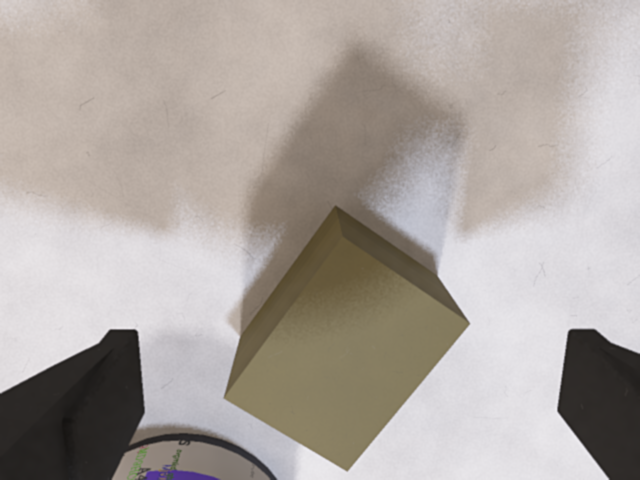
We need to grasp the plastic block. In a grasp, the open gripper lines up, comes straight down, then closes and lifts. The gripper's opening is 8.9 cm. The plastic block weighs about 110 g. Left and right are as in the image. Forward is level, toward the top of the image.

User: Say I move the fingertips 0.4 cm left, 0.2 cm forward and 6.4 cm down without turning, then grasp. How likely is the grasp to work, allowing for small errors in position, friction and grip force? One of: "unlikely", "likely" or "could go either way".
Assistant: could go either way
